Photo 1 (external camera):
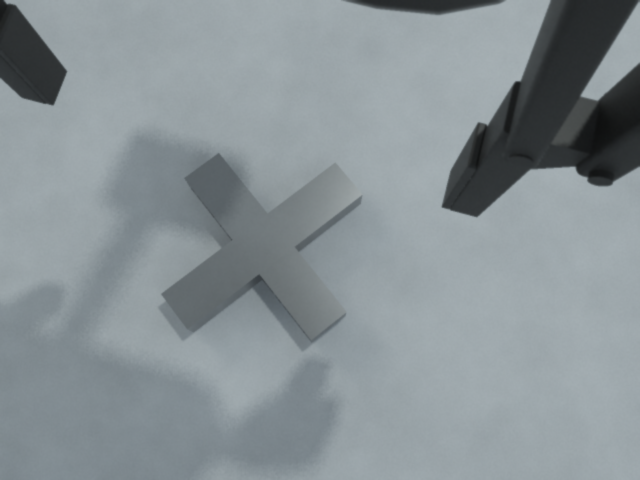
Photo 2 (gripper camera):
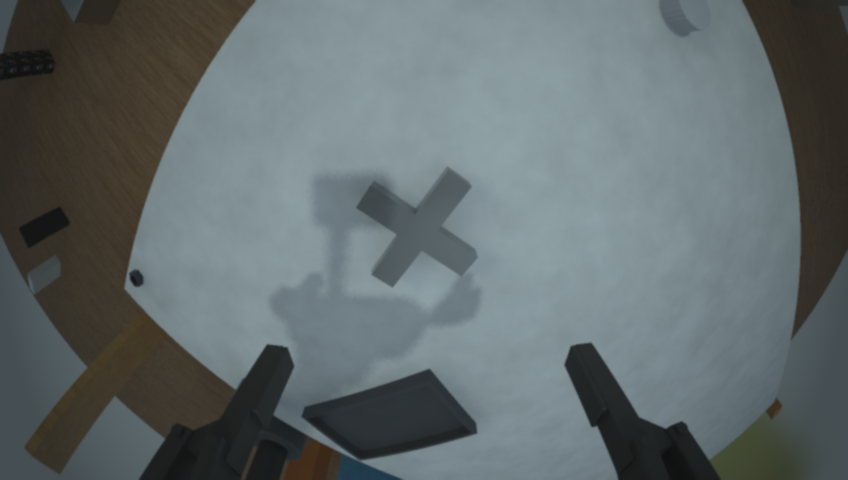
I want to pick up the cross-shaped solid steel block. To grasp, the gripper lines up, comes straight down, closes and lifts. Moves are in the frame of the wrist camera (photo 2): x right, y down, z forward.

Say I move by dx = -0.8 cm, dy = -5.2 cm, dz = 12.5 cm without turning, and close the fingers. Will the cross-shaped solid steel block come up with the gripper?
Yes.

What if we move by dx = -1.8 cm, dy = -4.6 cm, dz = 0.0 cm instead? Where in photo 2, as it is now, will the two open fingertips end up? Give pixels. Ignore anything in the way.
[246, 240] and [529, 238]

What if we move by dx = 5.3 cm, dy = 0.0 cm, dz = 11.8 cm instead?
[425, 301] and [562, 297]
